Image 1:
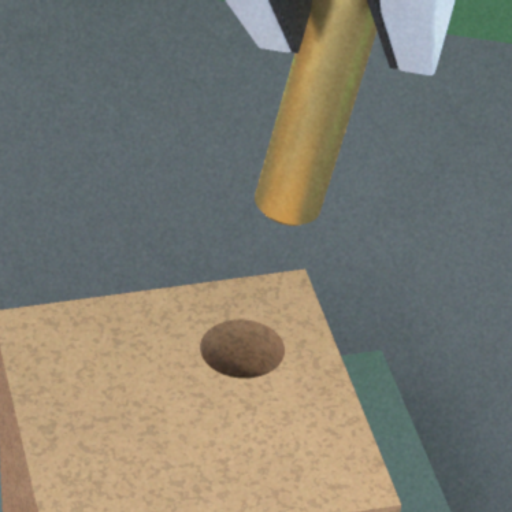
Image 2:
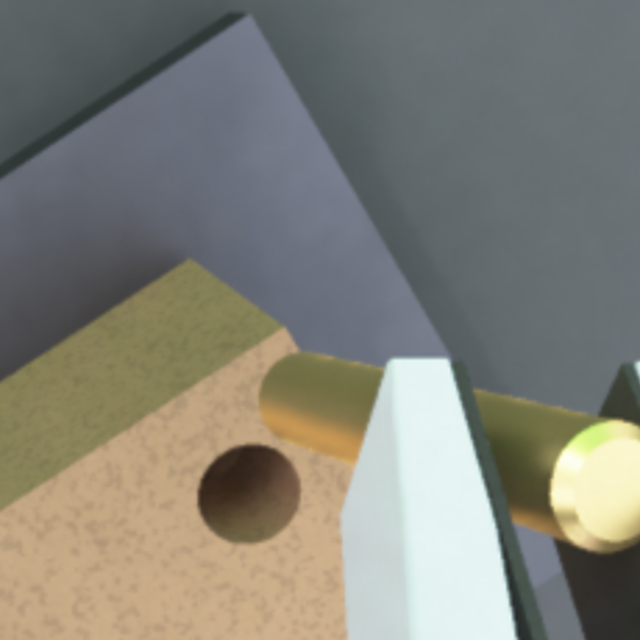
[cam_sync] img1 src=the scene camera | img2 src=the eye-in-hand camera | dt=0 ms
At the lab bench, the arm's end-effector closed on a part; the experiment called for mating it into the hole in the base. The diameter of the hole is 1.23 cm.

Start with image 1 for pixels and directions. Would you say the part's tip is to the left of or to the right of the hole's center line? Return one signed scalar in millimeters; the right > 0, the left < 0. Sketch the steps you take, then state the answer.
Tip at (285, 209), hole at (242, 348)
Gap along the axis ≈ 14.2 mm
Pushed straight in, it lands at (279, 282)
Its miss has a component of 31.1 px to the right
Scale that way ≈ 6.81 px/mm
Offset = 31.1 / 6.81 = 4.6 mm
=> 4.6
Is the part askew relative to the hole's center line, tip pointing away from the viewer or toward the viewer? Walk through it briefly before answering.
If it were straight, the part would be seen about 50° from end-on
It's seen about 56° from end-on
Its back end leans 56 - 50 = 6° away from the viewer, so its tip points toward the viewer
=> Toward
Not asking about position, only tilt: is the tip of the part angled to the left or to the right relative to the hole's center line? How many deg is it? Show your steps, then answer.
Tip at (285, 209)
30 mm back along its center line: (338, 31)
If it were straight, that would be at (301, 37)
The difference has a component of 37.2 px to the right
At about 7.5 px/mm, that's 37.2 / 7.5 = 5.0 mm
Its back end leans asin(5.0 / 30) = 10° that way, so its tip points to the left
=> Left, 10°
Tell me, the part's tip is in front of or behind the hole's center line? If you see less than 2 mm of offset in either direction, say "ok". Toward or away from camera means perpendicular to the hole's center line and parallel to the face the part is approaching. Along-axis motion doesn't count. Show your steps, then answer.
Image 1: tip at (285, 209), hole at (242, 348)
Image 2: tip at (297, 396), hole at (249, 494)
Let g be the gap along the axis, d the offset away from image 1's camera, and s the offset to the right in image 1
s ≈ 4.6 mm
In image 1 it looks 20.5 mm out along the axis: 0.72 g + 0.69 d - 0.01 s = 20.5
In image 2 it looks -4.6 mm out along the axis: 0.41 g - 0.82 d + 0.4 s = -4.6
Solving: g = 14.2 mm, d = 15.0 mm
=> Behind
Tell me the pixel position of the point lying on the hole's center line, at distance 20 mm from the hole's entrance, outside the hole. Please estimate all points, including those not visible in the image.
(250, 244)
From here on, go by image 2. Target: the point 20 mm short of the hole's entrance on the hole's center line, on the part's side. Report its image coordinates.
(302, 555)
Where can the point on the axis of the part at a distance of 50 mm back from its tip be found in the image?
(588, 480)
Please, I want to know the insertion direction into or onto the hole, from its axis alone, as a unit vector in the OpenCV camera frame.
[-0.08, -0.23, 0.97]
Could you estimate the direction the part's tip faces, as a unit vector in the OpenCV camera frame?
[-0.22, -0.10, 0.97]
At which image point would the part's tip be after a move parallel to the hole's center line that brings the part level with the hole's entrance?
(259, 364)
